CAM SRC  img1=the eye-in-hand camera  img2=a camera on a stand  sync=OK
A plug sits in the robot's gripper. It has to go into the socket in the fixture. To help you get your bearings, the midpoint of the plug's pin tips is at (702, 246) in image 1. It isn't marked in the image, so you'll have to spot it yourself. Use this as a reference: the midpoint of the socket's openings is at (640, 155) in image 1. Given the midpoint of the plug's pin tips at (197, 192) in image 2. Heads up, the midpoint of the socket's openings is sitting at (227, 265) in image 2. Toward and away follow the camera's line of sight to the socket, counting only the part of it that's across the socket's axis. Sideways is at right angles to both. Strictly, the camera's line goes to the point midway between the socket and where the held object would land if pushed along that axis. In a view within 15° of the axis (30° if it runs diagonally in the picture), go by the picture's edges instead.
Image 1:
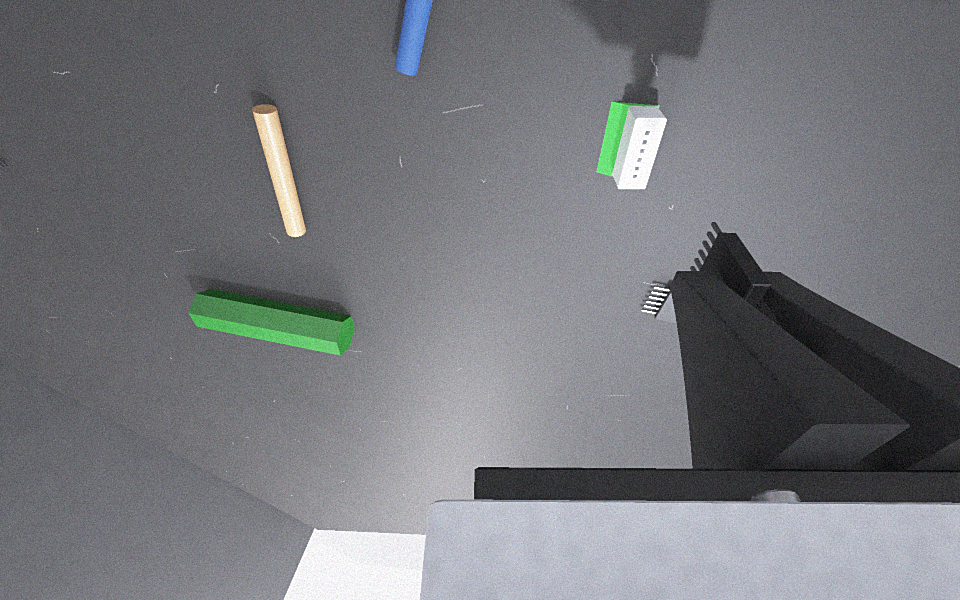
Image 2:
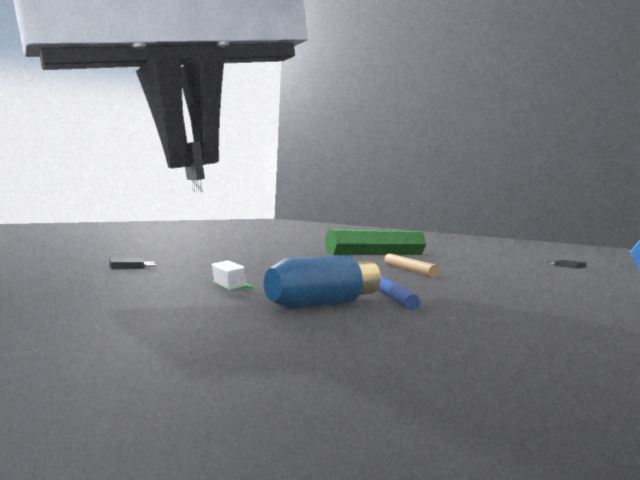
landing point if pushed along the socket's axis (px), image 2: (208, 267)
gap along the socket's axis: 33.2 mm

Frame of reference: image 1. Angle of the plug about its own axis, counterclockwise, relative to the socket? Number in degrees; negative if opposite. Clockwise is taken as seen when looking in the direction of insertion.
0
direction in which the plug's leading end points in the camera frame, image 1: [0.00, -0.71, 0.70]

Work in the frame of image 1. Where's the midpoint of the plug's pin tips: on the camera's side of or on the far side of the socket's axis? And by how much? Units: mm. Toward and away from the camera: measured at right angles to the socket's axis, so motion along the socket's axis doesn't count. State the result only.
8.4 mm to the far side

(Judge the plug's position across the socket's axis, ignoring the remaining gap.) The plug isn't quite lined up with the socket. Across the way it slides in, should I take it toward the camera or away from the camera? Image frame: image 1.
toward

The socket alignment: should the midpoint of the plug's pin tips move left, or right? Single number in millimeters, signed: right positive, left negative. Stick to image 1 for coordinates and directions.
-1.9

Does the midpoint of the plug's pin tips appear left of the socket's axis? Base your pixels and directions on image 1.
no

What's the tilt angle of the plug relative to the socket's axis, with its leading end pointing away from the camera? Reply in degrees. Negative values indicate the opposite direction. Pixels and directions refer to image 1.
0
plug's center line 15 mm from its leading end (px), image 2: (192, 157)
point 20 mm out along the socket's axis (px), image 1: (662, 194)
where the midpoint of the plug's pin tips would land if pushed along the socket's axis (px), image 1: (659, 173)
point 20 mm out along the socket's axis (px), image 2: (221, 220)

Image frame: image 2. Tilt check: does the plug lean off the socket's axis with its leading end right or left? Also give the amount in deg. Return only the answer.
0°
